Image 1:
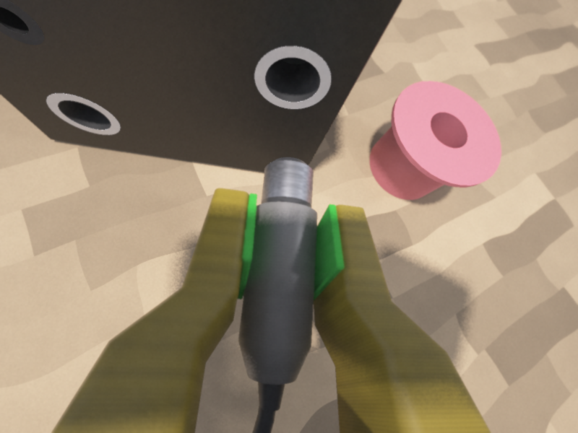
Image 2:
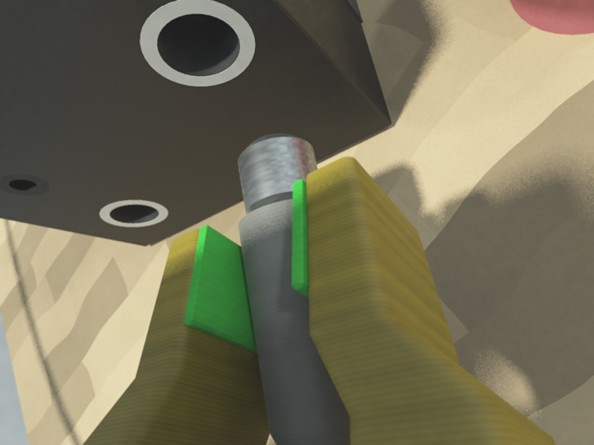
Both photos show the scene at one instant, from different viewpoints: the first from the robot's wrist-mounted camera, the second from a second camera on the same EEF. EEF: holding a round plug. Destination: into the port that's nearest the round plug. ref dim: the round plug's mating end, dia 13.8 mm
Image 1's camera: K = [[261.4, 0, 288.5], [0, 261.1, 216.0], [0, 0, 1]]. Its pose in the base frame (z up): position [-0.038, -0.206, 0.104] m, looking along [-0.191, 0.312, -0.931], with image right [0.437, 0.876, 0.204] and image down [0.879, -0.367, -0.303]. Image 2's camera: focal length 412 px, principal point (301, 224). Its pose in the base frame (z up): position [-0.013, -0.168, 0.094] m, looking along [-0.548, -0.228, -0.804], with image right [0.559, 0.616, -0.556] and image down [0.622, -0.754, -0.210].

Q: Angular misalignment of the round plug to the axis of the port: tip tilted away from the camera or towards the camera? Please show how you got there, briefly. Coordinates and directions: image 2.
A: Tip at (274, 148)
30 mm back along its center line: (306, 312)
If it were straight, that would be at (303, 312)
The difference has a component of 1.3 px away from the camera
At about 1.17 px/mm, that's 1.3 / 1.17 = 1.1 mm
Its tail end leans asin(1.1 / 30) = 2° that way, so its tip points towards the camera
=> towards

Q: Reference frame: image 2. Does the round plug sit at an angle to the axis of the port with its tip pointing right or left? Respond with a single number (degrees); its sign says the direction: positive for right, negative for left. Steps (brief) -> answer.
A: Tip at (274, 148)
30 mm back along its center line: (306, 312)
If it were straight, that would be at (303, 312)
The difference has a component of 3.6 px right
At about 6.37 px/mm, that's 3.6 / 6.37 = 0.6 mm
Its tail end leans asin(0.6 / 30) = 1° that way, so its tip points left
=> -1

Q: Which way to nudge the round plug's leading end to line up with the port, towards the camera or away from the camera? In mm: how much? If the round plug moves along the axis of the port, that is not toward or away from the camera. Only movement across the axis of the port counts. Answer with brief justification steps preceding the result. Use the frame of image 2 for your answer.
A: Image 2: tip at (274, 148), port at (199, 47)
Image 1: tip at (289, 165), port at (292, 81)
Let g be the gap along the axis, d the offset away from image 2's camera, and s the offset to the right in image 2
s ≈ 10.4 mm
In image 2 it looks 17.1 mm out along the axis: 0.7 g + 0.71 d - 0.07 s = 17.1
In image 1 it looks 0.9 mm across the axis (right is positive): -0.72 d + 0.69 s = 0.9
Solving: g = 16.6 mm, d = 8.7 mm
=> towards, 8.7 mm
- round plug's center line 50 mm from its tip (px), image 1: (273, 362)
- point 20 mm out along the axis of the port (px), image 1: (287, 149)
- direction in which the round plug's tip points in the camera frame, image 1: [0.08, -0.96, 0.28]
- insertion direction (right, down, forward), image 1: [0.06, -0.95, 0.32]
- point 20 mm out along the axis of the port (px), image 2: (210, 145)
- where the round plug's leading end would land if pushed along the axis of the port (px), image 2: (261, 76)
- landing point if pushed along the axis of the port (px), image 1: (292, 118)
